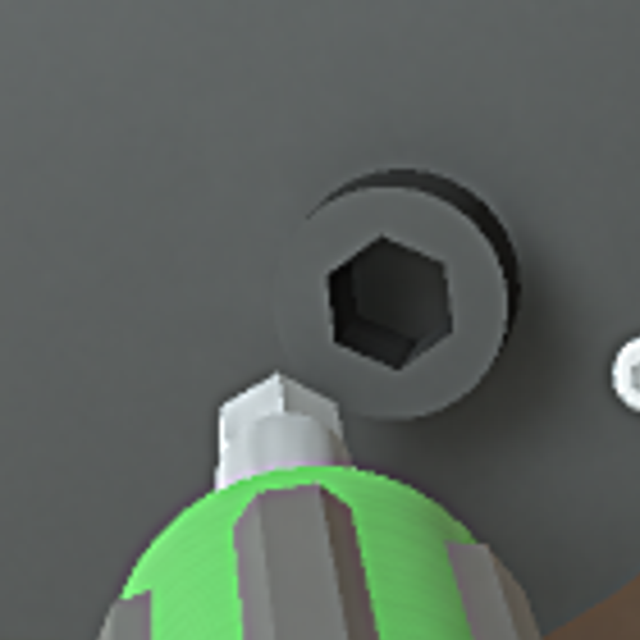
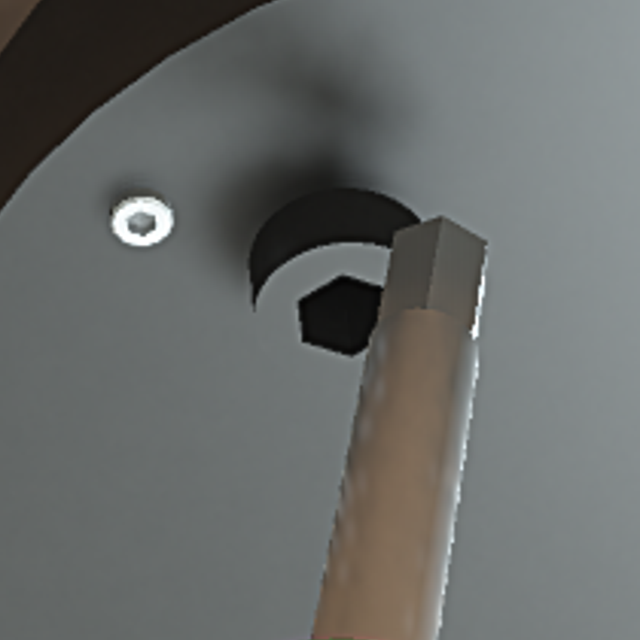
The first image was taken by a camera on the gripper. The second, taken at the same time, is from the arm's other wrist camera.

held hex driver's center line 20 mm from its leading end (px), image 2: [405, 458]
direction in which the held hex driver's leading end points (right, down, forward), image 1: [-0.15, -0.21, 0.97]
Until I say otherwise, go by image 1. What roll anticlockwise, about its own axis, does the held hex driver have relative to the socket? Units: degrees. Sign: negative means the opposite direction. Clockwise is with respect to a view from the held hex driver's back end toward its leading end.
-7
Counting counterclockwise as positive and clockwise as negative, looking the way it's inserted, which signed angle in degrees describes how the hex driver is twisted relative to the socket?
-7°
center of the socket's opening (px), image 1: [389, 303]
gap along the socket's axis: 0.21 cm
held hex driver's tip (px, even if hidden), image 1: [279, 435]
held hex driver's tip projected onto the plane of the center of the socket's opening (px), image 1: [285, 427]
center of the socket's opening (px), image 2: [347, 316]
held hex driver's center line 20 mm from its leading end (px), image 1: [293, 527]
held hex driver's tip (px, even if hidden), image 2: [440, 254]
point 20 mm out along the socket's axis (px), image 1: [332, 378]
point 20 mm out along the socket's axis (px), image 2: [369, 524]
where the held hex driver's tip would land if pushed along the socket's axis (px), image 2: [437, 234]
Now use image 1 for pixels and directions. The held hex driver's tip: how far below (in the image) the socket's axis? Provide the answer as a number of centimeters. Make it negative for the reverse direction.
0.68
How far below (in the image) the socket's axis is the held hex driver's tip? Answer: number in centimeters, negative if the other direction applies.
0.68
